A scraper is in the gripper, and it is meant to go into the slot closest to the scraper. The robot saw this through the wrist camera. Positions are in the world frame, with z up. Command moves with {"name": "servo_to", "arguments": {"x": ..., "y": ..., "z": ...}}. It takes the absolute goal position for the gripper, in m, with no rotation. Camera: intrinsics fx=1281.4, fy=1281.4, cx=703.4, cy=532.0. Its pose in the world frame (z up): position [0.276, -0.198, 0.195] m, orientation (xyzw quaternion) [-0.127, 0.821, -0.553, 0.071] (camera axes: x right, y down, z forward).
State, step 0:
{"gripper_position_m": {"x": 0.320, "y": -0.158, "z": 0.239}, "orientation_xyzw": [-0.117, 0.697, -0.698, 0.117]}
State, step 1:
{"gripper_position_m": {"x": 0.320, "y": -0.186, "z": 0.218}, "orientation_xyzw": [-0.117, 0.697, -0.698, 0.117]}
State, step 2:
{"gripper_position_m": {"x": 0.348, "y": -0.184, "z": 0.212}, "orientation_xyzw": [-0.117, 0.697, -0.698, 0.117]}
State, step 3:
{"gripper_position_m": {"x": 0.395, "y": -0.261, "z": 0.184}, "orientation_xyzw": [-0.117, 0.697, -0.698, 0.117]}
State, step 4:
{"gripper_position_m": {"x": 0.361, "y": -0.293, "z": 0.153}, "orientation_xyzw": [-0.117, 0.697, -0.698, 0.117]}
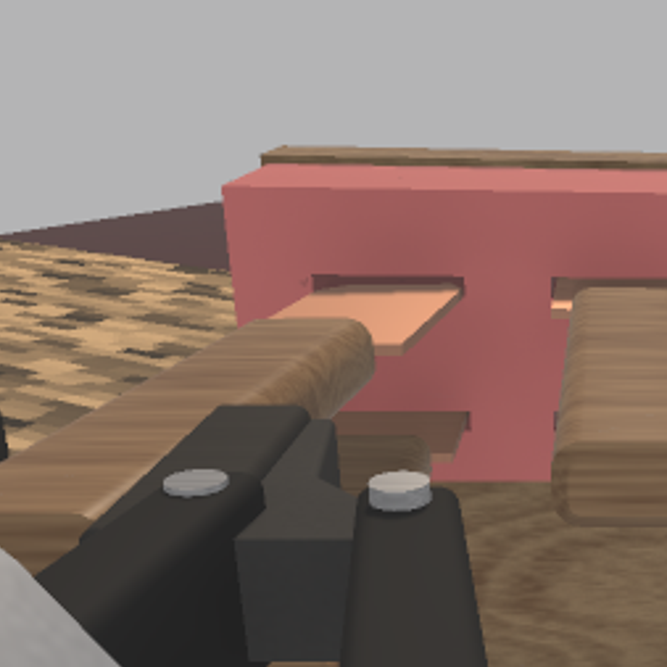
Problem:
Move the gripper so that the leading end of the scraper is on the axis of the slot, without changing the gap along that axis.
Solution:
{"name": "servo_to", "arguments": {"x": 0.363, "y": -0.292, "z": 0.153}}
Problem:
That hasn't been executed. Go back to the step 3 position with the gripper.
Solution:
{"name": "servo_to", "arguments": {"x": 0.395, "y": -0.261, "z": 0.184}}
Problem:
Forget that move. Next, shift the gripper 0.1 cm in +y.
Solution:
{"name": "servo_to", "arguments": {"x": 0.361, "y": -0.292, "z": 0.153}}
